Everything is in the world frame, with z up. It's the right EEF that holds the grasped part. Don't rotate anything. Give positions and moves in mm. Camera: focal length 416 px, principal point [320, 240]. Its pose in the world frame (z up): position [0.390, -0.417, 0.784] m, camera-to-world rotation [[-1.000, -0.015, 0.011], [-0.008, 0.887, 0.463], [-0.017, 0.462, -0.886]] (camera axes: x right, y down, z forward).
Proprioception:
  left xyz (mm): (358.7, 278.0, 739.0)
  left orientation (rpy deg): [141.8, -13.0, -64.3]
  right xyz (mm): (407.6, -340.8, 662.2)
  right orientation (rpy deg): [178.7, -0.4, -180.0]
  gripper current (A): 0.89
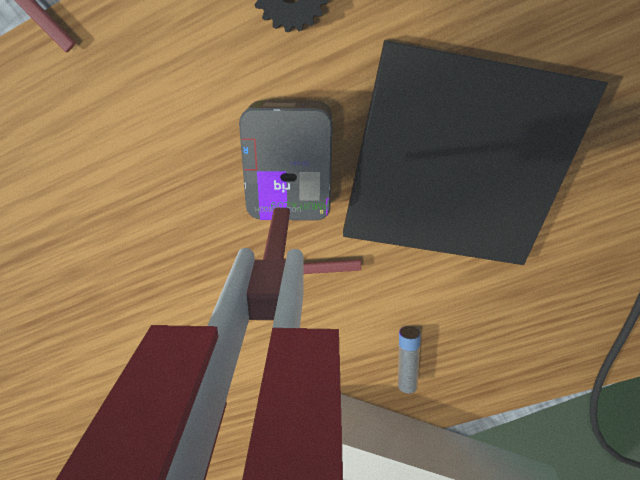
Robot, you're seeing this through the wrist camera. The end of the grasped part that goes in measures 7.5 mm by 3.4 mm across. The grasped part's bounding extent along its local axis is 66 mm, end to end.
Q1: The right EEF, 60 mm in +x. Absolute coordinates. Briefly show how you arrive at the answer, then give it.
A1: Now at (407.6, -340.8, 662.2)
Move by (60.0, 0.0, 0.0)
x: 407.6 + 60.0 = 467.6
y: -340.8 + 0.0 = -340.8
z: 662.2 + 0.0 = 662.2
Final answer: (467.6, -340.8, 662.2)
